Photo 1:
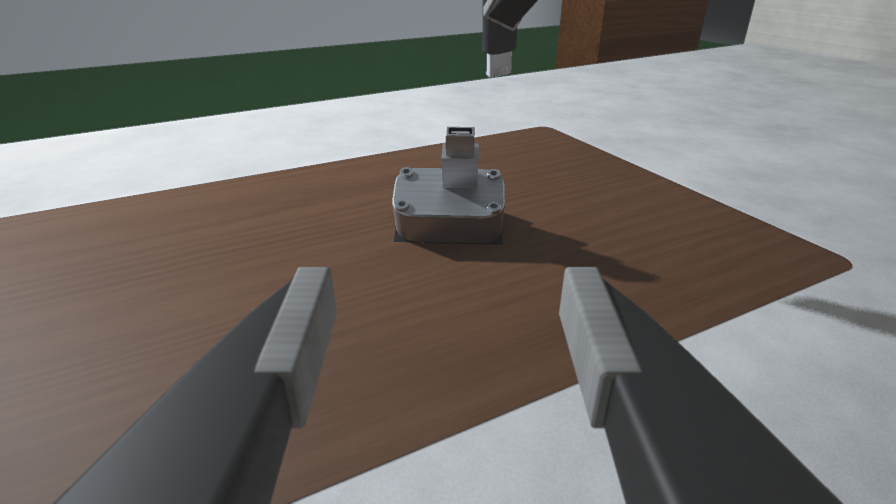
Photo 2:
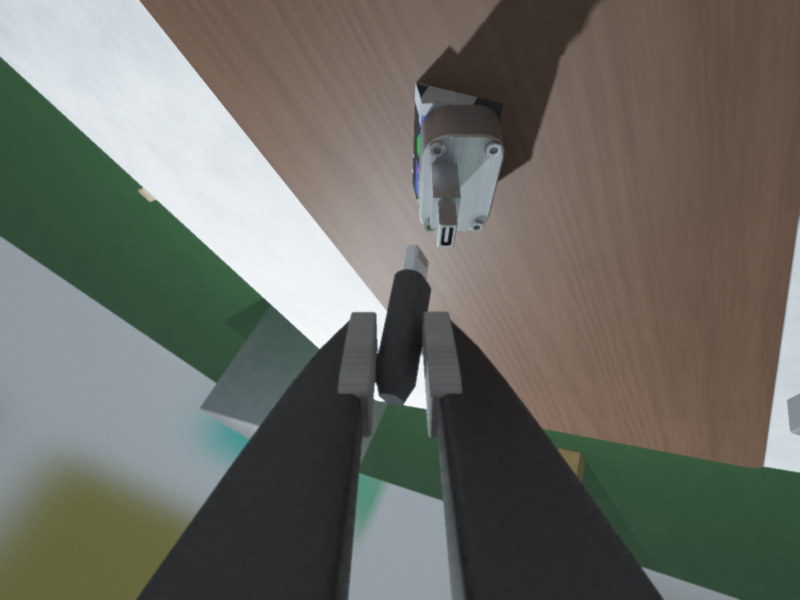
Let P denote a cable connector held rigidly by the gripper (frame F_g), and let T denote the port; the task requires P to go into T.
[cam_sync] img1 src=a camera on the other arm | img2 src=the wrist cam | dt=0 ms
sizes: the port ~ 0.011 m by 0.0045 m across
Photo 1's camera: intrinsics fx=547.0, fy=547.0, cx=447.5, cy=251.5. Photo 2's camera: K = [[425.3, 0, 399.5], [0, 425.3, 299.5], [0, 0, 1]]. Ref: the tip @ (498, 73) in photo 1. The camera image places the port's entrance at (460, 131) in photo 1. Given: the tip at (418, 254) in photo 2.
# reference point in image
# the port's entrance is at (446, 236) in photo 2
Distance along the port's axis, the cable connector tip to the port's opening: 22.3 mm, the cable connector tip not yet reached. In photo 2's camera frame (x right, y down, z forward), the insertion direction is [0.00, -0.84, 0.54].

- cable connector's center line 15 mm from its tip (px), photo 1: (499, 40)
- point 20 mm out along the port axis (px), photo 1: (460, 95)
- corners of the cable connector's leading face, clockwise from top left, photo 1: (486, 74), (507, 69), (511, 73), (490, 78)
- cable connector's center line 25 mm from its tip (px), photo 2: (406, 319)
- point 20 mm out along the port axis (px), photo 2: (450, 277)
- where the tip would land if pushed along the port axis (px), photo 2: (417, 205)
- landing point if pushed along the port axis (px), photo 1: (496, 114)

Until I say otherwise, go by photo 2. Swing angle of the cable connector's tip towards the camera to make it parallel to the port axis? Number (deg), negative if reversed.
-1

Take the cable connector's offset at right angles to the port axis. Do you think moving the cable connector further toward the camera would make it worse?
Yes

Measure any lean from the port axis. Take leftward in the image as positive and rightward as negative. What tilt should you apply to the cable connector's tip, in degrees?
10°

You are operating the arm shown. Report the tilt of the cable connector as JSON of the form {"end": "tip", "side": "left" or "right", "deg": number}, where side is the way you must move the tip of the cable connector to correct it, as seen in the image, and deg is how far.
{"end": "tip", "side": "left", "deg": 10}

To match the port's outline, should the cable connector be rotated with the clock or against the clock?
with

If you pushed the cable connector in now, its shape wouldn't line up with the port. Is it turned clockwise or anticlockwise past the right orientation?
It's turned anticlockwise past it.

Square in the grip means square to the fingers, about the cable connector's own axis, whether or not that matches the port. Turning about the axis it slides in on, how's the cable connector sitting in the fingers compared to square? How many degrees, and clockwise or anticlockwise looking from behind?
26 degrees anticlockwise

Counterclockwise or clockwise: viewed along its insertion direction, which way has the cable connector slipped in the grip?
It has slipped counterclockwise in the grip.
